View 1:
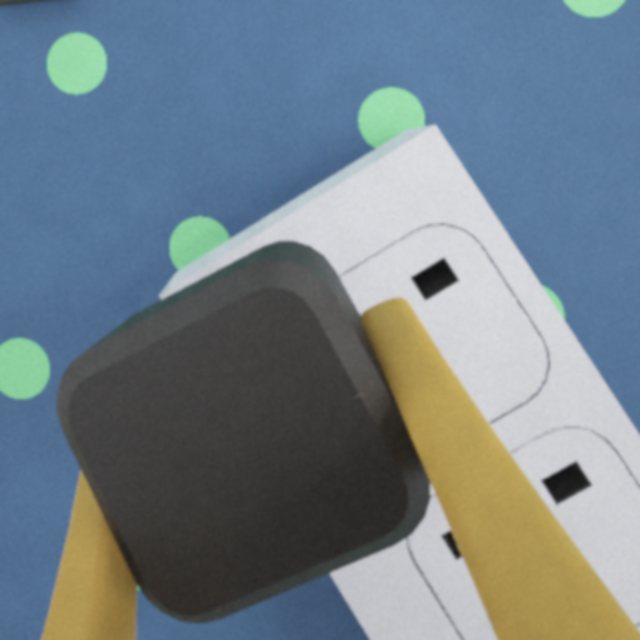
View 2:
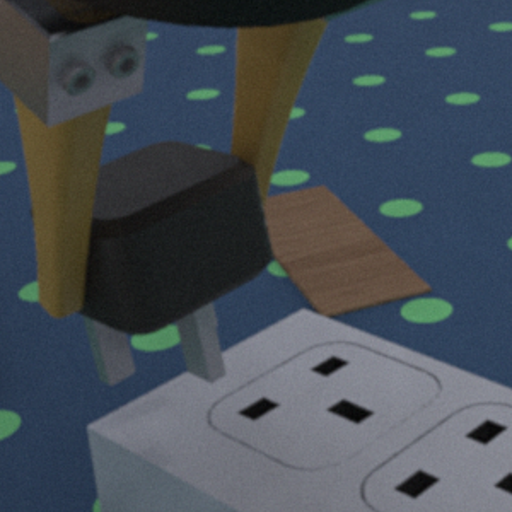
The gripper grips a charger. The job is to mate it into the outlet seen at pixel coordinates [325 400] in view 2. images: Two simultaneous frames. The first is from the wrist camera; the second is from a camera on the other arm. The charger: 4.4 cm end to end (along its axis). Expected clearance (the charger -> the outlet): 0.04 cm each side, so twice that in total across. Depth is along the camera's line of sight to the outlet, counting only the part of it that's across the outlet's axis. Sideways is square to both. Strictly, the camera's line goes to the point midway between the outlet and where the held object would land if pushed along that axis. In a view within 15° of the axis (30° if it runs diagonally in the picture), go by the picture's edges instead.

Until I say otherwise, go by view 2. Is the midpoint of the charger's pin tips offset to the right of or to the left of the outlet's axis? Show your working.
Tip at (186, 365), outlet at (325, 400)
Gap along the axis ≈ 13.0 mm
Pushed straight in, it lands at (193, 418)
Its miss has a component of 133.4 px left
Scale that way ≈ 4.66 px/mm
Offset = 133.4 / 4.66 = 28.6 mm
=> left
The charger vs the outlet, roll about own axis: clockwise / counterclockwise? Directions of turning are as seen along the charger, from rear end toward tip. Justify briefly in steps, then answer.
Across its tip, its midline runs from (130, 397) to (238, 335)
Matched to the outlet, that would run from (133, 399) to (236, 334)
So it's rolled about 3° clockwise
=> clockwise
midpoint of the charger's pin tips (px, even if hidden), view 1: (267, 346)
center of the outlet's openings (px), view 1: (412, 349)
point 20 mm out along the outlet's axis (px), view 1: (439, 386)
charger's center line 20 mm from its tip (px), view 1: (253, 383)
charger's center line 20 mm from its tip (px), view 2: (166, 281)
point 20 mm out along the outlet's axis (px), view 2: (318, 318)
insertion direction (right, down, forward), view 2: [0.05, 0.94, 0.33]
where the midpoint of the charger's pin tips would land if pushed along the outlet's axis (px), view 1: (267, 326)
